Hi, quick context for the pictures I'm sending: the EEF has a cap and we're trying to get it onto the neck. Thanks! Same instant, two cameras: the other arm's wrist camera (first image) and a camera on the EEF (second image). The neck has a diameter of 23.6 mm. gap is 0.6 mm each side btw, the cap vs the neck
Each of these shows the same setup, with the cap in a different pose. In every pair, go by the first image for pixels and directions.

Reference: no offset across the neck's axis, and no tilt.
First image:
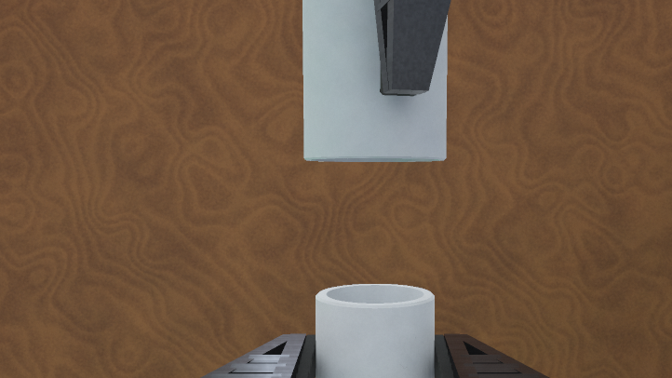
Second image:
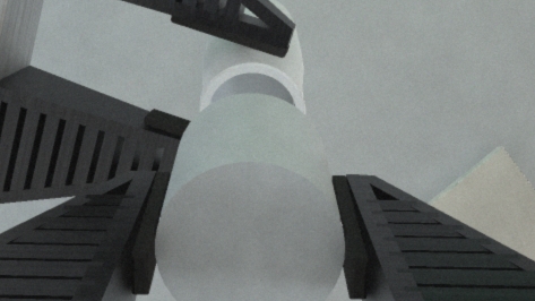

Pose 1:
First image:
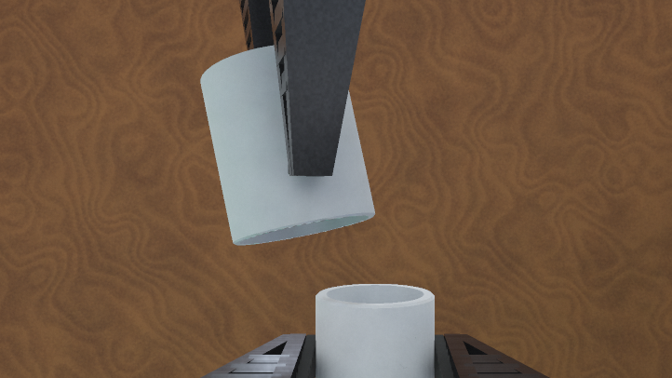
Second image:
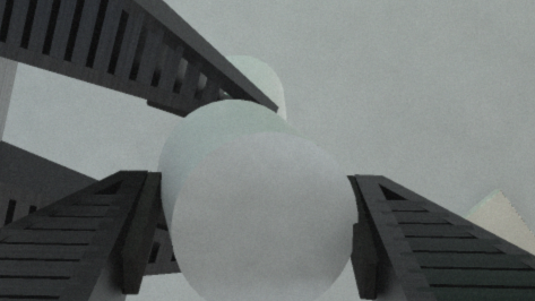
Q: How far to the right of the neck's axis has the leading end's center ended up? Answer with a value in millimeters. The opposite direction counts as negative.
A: -13
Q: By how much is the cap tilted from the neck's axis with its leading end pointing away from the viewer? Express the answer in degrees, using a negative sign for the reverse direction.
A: -9
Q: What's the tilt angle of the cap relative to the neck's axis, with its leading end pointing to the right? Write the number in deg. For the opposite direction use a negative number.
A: 12
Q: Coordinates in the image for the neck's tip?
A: [375, 293]
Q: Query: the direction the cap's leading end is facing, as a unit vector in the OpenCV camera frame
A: [0.21, 0.98, -0.05]

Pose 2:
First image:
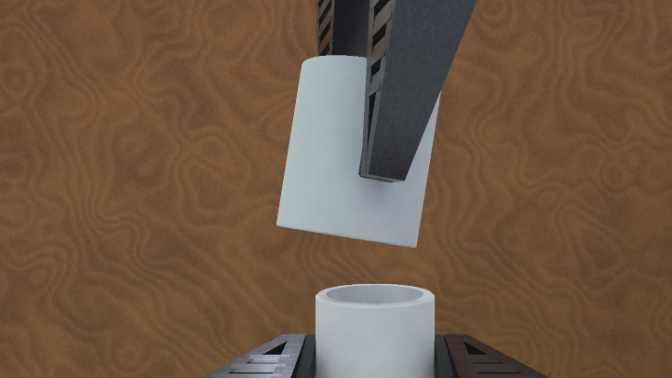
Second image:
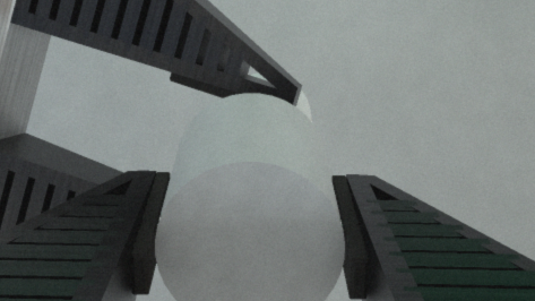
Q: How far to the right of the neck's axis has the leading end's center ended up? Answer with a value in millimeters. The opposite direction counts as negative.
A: -6
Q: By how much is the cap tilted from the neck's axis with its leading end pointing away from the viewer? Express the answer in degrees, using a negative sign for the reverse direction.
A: -5
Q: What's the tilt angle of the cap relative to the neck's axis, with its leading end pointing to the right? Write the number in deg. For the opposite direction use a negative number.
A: -9
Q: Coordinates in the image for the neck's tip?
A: [375, 293]
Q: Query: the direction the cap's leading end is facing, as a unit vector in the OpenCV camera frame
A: [-0.16, 0.99, -0.01]
